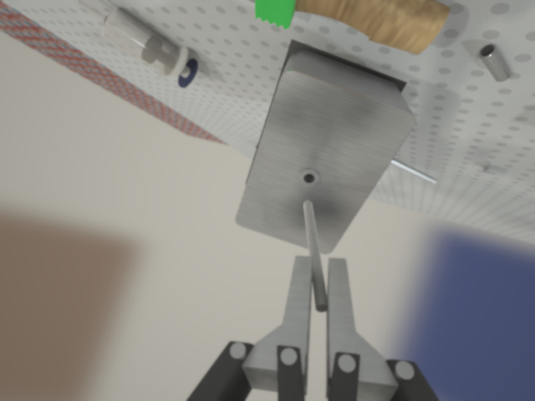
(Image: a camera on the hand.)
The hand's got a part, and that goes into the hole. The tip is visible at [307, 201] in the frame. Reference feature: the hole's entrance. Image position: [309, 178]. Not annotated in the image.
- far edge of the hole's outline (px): [308, 183]
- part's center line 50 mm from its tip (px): [317, 275]
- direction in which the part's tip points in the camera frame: [0.02, -0.58, 0.81]
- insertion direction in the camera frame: [0.16, -0.59, 0.79]
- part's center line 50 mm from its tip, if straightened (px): [300, 275]
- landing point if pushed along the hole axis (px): [309, 181]

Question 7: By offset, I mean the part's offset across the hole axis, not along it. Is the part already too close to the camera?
No

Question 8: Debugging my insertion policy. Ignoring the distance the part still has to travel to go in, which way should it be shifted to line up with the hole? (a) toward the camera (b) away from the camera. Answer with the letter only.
a

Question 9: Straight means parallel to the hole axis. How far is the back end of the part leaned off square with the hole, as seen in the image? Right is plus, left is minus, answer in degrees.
8°

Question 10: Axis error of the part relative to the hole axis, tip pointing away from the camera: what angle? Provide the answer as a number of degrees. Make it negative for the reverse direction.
+1

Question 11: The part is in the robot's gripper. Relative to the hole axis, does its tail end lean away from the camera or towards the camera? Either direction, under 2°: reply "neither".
neither
